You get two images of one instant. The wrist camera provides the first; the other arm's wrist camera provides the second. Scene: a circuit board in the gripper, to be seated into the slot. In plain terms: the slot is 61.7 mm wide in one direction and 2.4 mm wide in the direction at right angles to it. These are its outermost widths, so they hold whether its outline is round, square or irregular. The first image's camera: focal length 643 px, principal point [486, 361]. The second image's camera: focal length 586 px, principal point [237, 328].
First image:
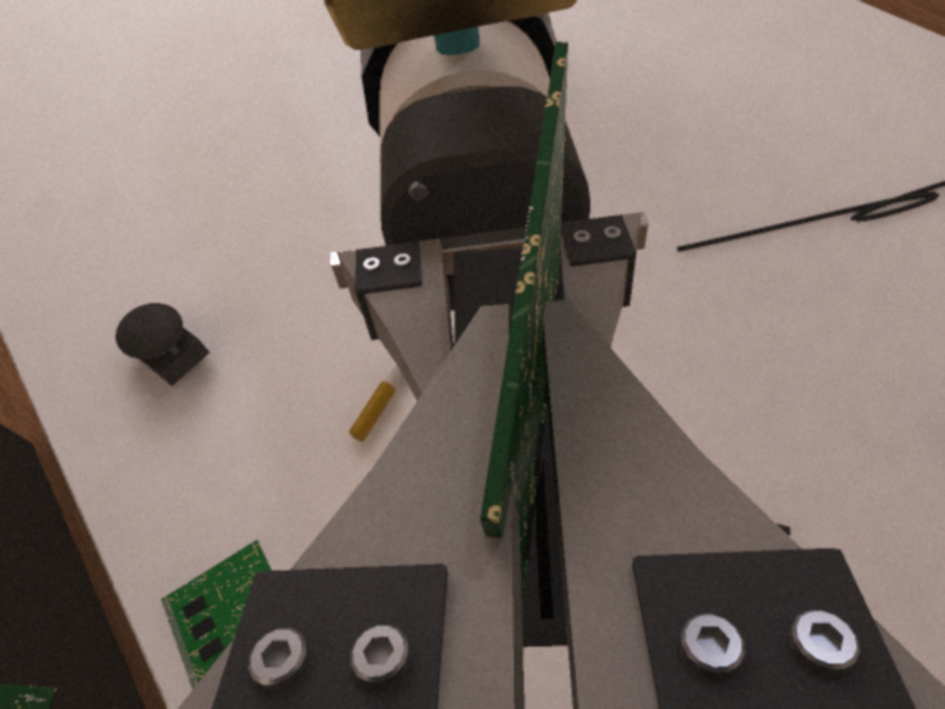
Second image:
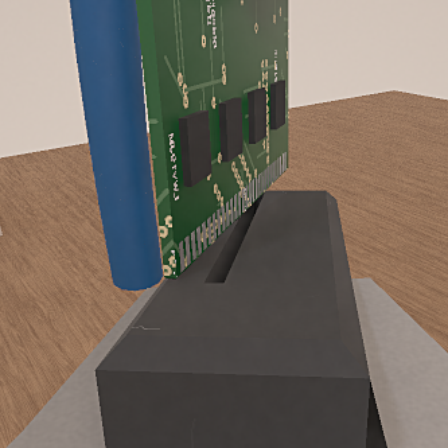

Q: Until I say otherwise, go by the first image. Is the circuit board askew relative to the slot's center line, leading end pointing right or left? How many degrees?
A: 0 degrees
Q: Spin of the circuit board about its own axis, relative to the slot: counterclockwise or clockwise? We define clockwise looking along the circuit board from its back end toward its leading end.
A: clockwise
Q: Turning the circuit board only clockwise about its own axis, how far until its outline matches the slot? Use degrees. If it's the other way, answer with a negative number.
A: -10
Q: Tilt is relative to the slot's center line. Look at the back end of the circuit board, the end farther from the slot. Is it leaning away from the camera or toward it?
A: Away
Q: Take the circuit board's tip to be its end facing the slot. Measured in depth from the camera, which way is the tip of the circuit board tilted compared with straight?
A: Toward the camera
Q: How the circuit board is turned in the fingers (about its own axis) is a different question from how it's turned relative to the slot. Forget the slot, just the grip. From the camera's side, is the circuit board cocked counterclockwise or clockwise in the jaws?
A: clockwise
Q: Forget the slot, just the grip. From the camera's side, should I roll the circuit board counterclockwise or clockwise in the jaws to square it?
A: counterclockwise
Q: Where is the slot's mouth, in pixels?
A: [536, 450]
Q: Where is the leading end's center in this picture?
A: [536, 446]
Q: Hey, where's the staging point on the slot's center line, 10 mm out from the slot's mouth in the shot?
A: [536, 435]
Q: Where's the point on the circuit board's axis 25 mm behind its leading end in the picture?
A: [535, 392]
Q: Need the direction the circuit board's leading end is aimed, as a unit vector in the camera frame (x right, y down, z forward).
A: [0.08, 0.47, 0.88]
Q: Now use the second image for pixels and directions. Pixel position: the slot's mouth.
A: [243, 224]
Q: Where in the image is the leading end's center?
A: [243, 209]
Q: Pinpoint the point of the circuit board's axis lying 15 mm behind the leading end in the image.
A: [239, 111]
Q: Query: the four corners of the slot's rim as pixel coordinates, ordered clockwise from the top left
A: [253, 192], [264, 192], [224, 282], [204, 282]
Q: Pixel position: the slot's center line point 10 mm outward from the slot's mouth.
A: [241, 161]
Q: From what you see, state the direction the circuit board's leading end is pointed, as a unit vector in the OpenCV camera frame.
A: [0.04, 0.89, 0.45]
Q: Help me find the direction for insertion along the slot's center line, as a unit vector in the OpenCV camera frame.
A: [0.03, 0.92, 0.39]
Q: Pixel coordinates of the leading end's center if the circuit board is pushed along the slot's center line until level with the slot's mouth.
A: [243, 224]
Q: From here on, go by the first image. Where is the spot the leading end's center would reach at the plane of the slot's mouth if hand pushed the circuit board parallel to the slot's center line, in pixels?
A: [536, 450]
